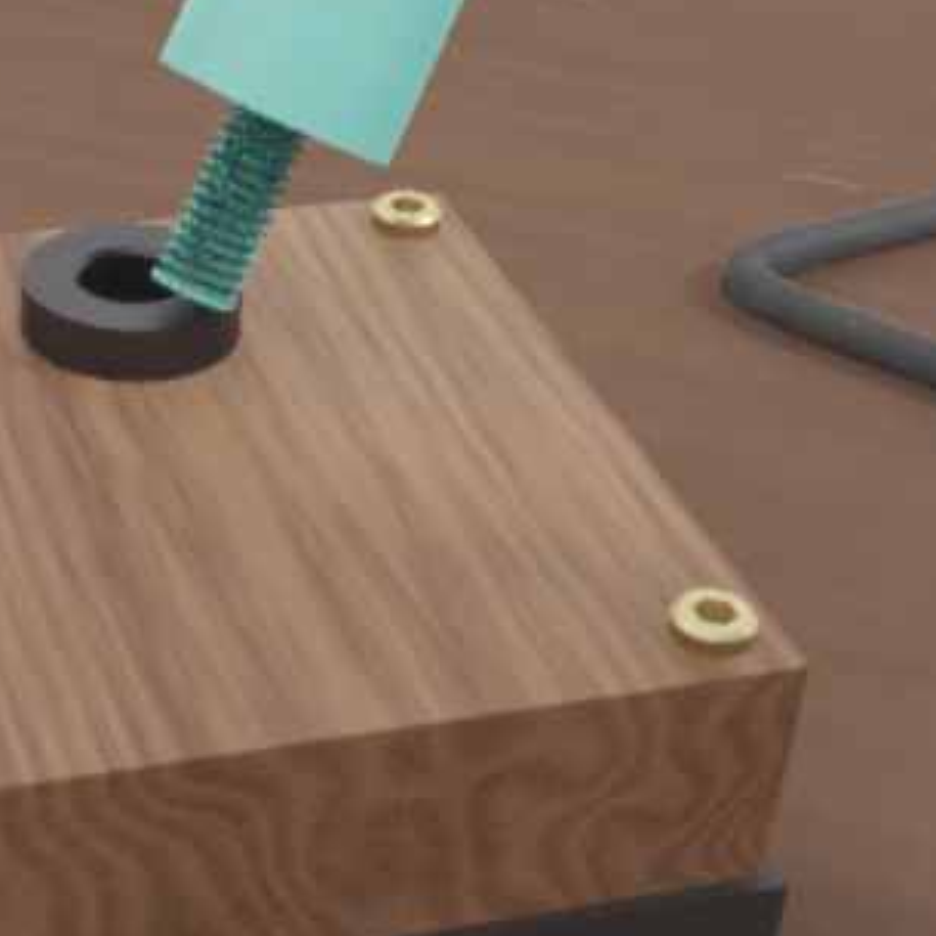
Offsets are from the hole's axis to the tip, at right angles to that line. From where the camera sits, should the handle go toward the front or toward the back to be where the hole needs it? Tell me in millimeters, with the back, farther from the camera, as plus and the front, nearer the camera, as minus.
+6.4 mm
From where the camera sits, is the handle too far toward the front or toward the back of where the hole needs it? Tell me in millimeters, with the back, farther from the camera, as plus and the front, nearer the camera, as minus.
-6.4 mm
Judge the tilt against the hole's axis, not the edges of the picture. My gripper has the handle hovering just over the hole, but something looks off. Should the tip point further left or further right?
Further right.
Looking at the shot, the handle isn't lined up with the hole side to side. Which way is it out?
Right
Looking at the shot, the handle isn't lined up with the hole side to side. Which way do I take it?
Left
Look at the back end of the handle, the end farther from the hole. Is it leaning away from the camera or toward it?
Away
